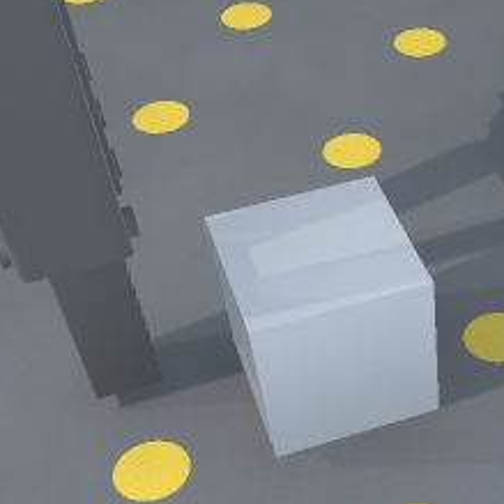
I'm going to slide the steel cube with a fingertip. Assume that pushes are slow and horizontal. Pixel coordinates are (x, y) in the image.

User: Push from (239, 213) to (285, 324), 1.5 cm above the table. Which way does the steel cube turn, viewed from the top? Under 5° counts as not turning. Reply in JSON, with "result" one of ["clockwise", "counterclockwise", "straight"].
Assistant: {"result": "counterclockwise"}
